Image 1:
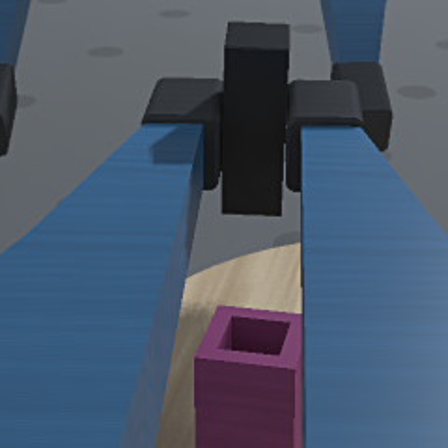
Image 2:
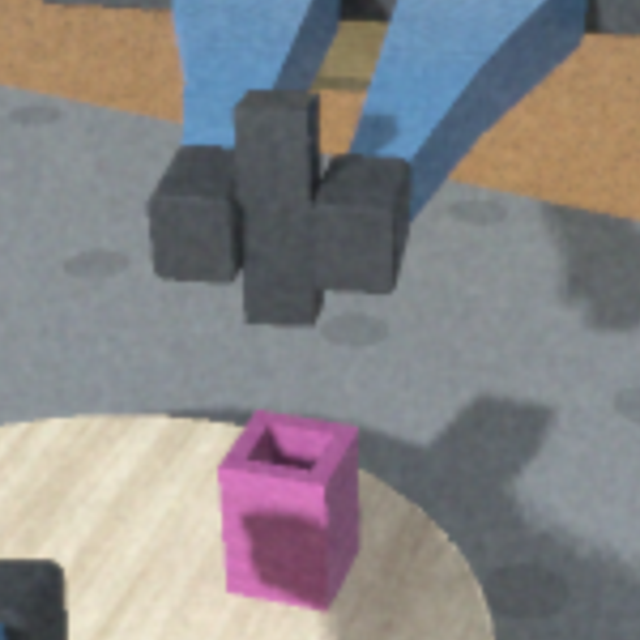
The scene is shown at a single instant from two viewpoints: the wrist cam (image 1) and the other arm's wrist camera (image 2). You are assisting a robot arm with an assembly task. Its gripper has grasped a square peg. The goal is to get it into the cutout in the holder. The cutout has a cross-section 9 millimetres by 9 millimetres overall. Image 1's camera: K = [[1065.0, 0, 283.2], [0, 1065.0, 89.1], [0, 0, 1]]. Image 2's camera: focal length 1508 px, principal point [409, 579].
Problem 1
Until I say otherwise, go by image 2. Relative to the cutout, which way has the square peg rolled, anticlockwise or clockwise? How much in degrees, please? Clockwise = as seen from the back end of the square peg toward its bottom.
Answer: 9.7° anticlockwise

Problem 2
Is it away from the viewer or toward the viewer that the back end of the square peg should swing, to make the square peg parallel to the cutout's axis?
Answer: Toward

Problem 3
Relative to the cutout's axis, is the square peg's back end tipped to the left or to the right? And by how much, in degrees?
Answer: 0.3° left

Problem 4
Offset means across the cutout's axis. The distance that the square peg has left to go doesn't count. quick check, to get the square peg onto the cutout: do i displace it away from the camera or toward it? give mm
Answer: away from the camera, 2 mm

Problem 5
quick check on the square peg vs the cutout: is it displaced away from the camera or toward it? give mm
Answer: toward the camera, 2 mm
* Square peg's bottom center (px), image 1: [252, 199]
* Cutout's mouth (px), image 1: [254, 335]
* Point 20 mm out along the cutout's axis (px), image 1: [255, 209]
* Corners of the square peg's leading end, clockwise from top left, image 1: [224, 182], [282, 185], [281, 217], [220, 215]
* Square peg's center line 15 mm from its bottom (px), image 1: [255, 104]
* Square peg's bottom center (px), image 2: [285, 313]
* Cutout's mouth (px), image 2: [289, 446]
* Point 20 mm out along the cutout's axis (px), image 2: [284, 307]
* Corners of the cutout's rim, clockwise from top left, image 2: [269, 423], [333, 434], [311, 471], [244, 459]
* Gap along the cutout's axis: 20 mm
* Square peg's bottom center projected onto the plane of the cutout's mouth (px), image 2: [291, 456]
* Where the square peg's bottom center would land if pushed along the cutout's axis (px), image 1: [251, 327]

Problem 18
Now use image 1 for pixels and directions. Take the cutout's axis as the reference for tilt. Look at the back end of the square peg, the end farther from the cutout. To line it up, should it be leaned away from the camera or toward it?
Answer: Away

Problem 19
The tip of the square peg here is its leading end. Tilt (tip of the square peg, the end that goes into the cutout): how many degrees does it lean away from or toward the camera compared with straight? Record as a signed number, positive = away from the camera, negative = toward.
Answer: 7.8°
